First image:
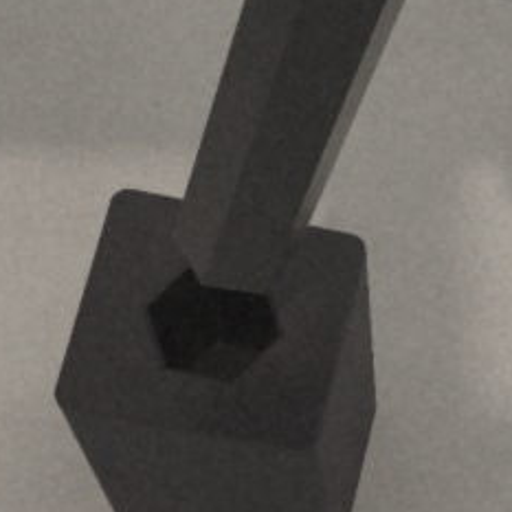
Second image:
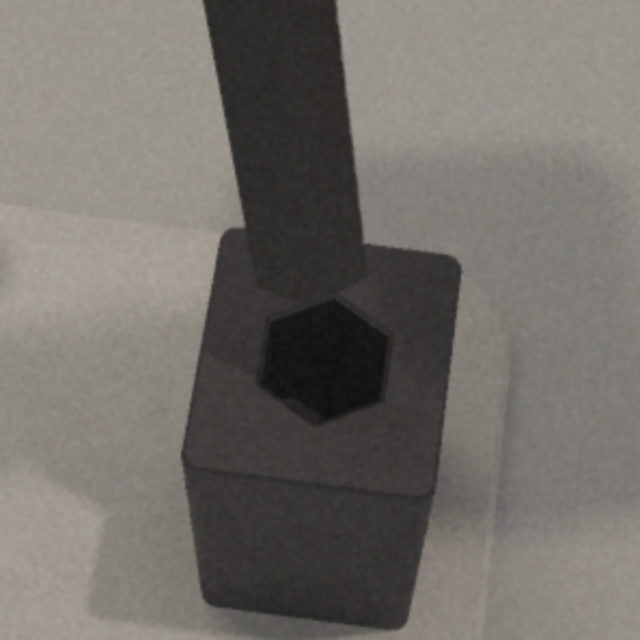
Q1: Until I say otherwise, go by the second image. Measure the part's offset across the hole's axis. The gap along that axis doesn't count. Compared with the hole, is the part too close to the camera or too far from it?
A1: Too far
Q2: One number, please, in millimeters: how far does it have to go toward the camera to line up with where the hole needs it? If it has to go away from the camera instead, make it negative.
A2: +3 mm
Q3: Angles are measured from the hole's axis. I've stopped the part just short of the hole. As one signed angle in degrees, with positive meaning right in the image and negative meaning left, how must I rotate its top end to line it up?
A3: 6.7°
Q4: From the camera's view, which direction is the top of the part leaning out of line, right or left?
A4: Left
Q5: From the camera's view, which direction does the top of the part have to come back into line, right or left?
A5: Right
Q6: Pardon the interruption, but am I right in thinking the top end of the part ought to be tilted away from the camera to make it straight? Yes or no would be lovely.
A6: No
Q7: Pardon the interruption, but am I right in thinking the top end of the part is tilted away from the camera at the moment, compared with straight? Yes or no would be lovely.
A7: Yes
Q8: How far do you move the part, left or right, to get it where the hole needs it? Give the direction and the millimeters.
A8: 2 mm right
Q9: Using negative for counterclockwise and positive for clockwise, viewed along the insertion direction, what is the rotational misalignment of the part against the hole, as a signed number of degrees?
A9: -11.1°
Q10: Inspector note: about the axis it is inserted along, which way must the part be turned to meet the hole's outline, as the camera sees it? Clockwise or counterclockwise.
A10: clockwise
